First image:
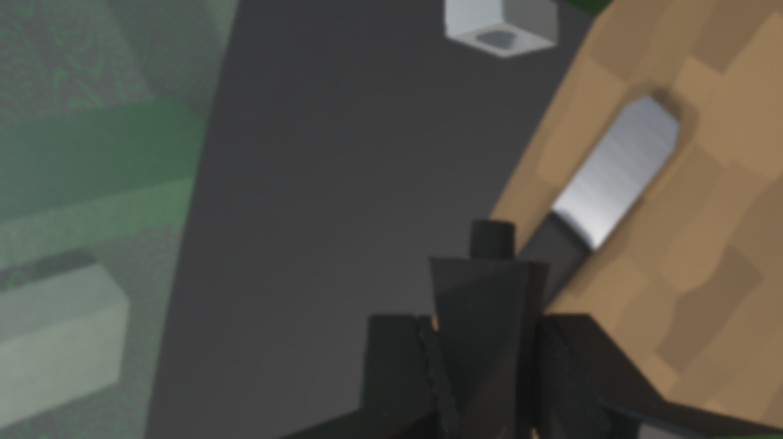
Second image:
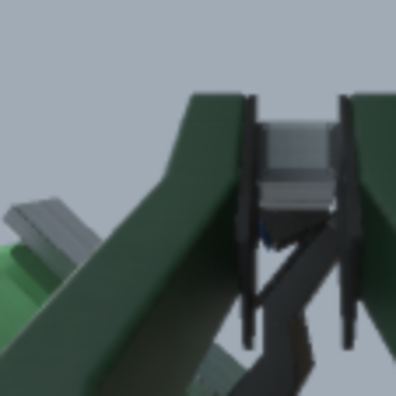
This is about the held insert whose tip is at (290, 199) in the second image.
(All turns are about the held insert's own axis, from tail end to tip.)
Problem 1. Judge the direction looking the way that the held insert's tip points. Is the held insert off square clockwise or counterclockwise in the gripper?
Counterclockwise
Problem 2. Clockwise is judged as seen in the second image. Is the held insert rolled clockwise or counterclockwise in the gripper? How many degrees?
Clockwise, 25°
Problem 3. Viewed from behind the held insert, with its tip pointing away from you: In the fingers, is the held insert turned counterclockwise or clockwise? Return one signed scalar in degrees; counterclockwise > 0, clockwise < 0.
25
